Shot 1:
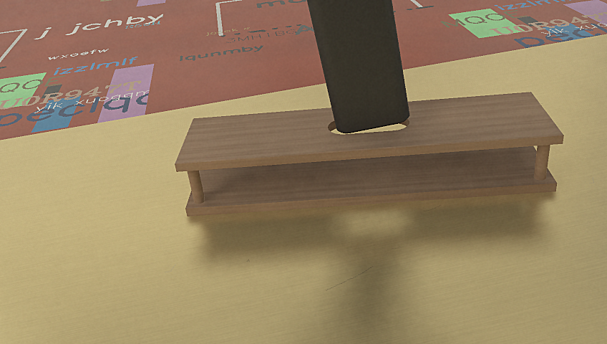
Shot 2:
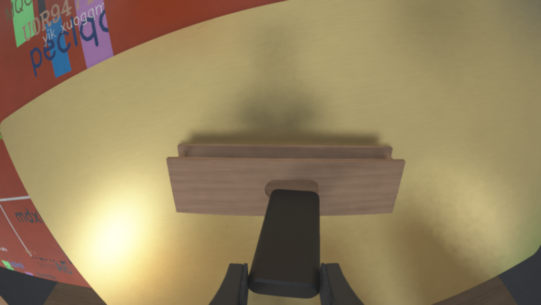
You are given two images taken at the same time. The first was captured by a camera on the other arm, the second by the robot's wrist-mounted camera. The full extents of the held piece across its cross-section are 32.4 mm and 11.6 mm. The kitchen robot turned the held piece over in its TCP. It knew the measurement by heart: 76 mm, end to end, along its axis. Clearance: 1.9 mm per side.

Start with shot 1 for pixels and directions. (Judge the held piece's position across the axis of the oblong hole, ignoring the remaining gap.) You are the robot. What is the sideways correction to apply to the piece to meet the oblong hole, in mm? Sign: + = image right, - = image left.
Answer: -2.1 mm

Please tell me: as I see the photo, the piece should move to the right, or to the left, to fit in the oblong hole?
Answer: To the left

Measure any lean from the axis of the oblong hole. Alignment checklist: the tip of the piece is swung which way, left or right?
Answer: right

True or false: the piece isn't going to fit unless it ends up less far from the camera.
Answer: False

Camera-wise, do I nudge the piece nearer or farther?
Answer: farther

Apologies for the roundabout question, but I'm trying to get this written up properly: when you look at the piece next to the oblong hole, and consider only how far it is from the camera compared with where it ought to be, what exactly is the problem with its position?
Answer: It's too close to the camera
